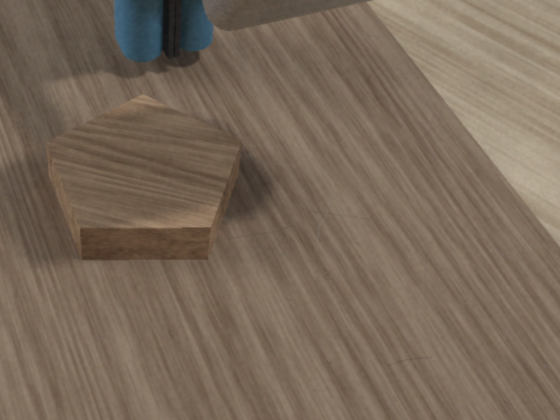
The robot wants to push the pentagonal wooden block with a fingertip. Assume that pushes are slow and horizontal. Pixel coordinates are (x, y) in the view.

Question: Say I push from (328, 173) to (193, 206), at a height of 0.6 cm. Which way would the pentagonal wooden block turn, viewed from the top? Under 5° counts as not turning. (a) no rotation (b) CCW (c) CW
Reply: c
